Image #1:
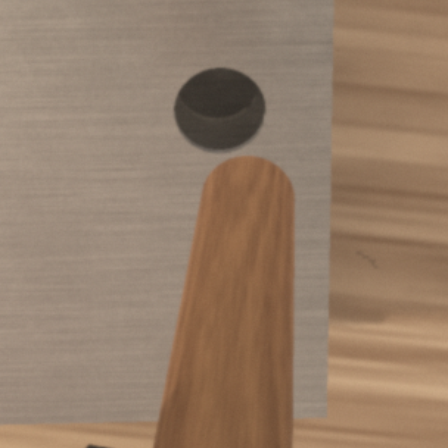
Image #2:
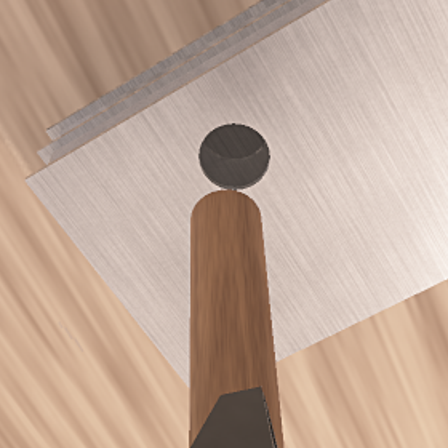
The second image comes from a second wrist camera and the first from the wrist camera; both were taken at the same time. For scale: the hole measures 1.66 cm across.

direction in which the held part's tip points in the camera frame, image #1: [0.09, -0.30, 0.95]
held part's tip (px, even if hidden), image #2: x=225, y=216
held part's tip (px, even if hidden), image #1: x=248, y=194
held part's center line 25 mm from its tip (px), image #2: x=229, y=290
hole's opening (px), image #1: x=219, y=111

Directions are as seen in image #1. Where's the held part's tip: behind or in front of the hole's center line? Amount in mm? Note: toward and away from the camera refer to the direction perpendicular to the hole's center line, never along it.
1 mm behind
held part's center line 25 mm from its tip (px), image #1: x=240, y=271
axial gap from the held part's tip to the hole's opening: 36 mm
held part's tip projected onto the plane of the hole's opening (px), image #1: x=238, y=112
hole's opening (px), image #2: x=234, y=157

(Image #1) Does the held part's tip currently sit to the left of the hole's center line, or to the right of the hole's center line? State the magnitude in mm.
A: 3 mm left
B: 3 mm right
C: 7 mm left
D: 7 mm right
B
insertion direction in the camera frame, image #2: [-0.02, -0.56, 0.83]

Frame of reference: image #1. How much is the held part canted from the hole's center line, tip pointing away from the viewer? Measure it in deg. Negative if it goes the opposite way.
1

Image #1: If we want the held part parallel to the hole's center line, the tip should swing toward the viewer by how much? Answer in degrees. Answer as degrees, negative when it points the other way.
1

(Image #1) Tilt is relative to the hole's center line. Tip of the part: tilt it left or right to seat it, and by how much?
Left by 5°
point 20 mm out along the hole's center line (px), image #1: x=223, y=153
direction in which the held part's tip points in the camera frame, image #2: [-0.06, -0.63, 0.78]
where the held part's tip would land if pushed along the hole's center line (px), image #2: x=227, y=145
